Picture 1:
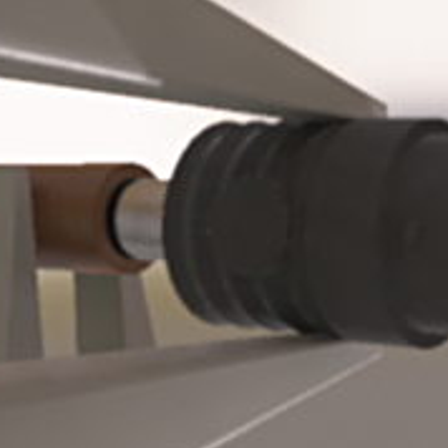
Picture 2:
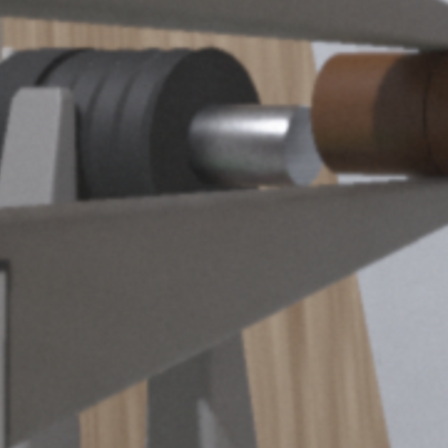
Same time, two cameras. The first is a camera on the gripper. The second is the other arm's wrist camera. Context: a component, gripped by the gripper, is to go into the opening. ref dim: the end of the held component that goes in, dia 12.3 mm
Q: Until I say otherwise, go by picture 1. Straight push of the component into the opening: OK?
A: Not yet. Shift the component 4.8 mm away from the viewer. Then slide it straight in.
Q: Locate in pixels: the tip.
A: [142, 218]
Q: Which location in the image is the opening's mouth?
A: [132, 218]
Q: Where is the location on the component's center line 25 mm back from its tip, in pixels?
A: [277, 225]
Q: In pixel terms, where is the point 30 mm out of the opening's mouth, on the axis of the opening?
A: [289, 222]
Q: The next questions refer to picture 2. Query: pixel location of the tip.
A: [305, 146]
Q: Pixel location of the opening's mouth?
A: [343, 113]
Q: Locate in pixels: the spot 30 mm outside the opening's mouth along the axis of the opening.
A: [174, 112]
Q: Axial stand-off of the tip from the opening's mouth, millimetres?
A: 6.4 mm
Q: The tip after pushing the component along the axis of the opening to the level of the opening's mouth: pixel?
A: [342, 146]
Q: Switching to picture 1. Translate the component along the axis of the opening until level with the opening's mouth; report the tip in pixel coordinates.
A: [111, 217]
